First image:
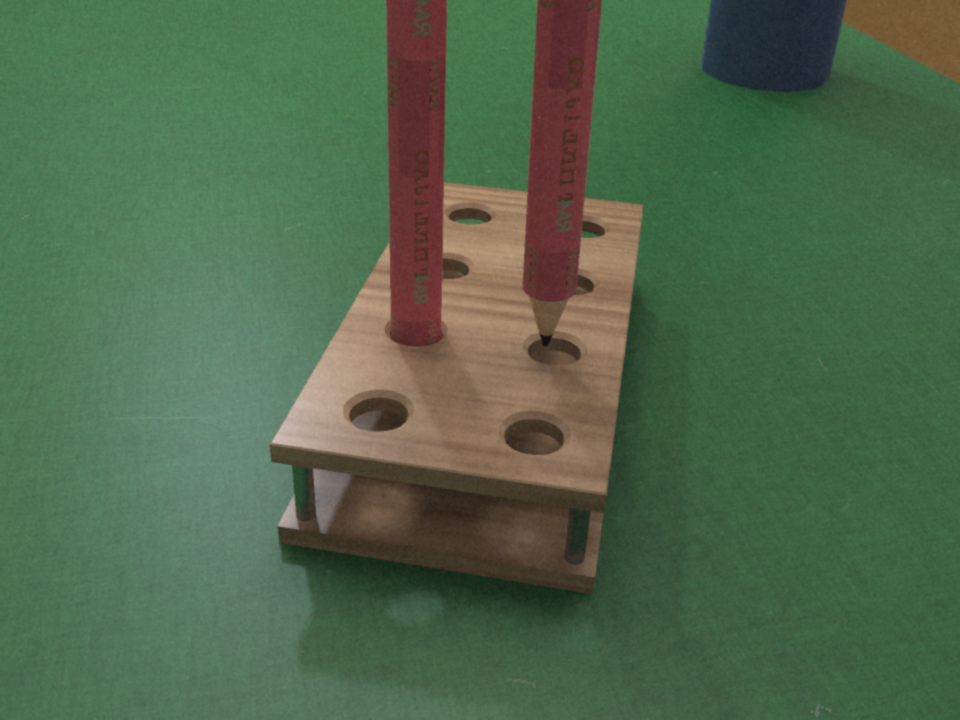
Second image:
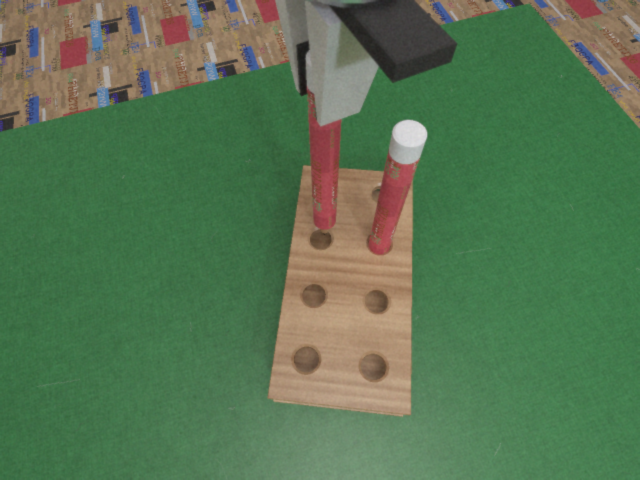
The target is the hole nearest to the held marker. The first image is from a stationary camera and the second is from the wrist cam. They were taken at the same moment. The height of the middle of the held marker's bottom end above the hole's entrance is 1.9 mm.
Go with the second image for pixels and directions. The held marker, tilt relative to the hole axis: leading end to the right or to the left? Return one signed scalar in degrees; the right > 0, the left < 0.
-1
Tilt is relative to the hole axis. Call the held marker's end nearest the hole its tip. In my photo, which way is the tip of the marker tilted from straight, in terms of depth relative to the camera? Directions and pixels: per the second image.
Toward the camera
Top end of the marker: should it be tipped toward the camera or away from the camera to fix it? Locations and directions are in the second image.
toward
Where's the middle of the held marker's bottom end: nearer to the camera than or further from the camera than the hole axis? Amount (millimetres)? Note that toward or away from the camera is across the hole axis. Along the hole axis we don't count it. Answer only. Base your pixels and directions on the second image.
further, 2.1 mm
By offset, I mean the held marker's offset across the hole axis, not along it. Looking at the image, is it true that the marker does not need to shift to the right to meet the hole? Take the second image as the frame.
Yes
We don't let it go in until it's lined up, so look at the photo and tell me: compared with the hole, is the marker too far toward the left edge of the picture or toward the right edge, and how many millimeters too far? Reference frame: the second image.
Toward the right edge, 2.7 mm
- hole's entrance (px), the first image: (554, 347)
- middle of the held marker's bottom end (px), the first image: (545, 345)
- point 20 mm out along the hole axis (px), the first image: (560, 283)
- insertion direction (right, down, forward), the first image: [-0.04, 0.83, 0.55]
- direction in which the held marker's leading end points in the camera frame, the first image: [-0.02, 0.81, 0.58]
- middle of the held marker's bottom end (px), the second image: (324, 233)
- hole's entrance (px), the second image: (320, 238)
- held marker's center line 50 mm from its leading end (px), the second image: (324, 189)
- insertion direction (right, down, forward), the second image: [0.02, 0.43, 0.90]
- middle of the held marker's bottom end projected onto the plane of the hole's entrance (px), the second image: (324, 235)
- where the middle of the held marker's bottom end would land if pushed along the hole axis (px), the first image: (544, 351)
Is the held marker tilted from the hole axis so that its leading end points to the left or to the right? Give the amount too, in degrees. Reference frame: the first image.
right, 1 degree
